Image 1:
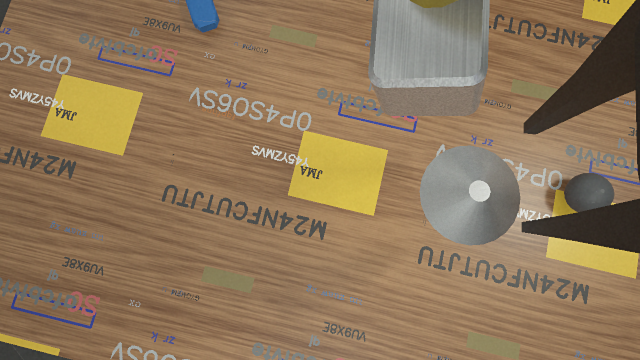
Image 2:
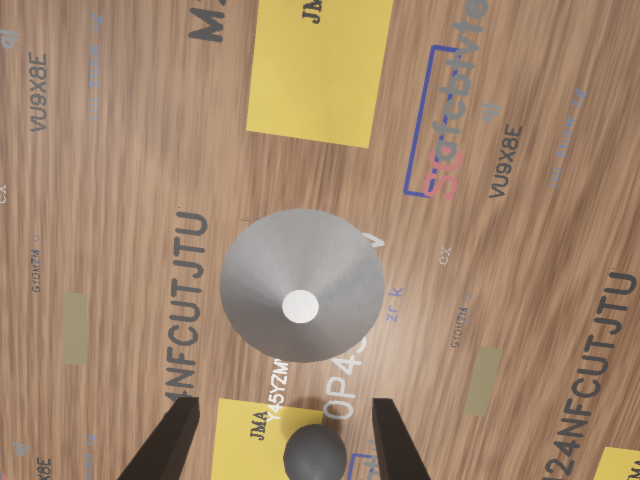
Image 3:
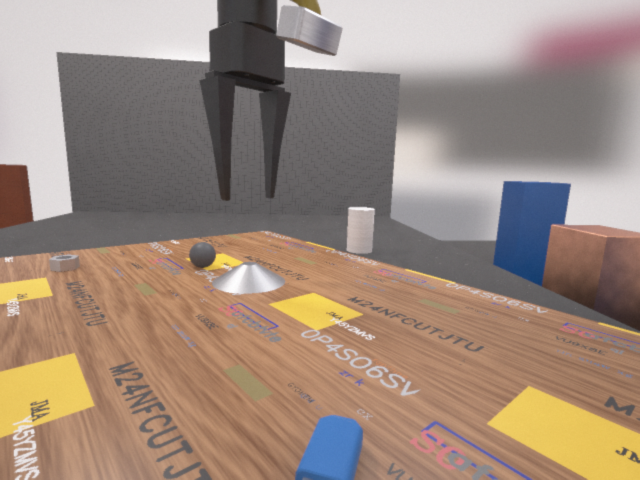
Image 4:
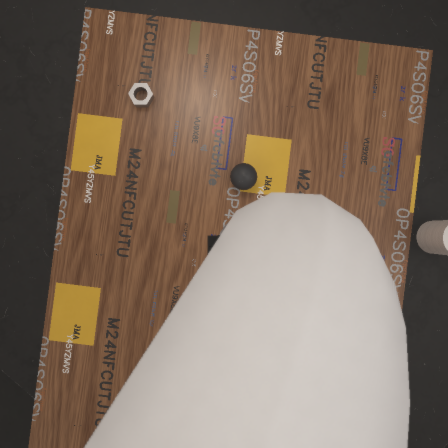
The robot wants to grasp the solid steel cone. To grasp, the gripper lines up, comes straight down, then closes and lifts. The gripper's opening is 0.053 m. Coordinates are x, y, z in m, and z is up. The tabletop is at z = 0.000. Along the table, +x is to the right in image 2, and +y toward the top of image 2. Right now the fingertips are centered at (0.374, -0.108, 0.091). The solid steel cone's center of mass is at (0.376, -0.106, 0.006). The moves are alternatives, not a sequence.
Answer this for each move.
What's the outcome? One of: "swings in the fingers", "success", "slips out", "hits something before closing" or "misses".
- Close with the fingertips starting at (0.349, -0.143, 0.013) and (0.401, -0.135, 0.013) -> misses
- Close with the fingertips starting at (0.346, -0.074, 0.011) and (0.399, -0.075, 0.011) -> misses
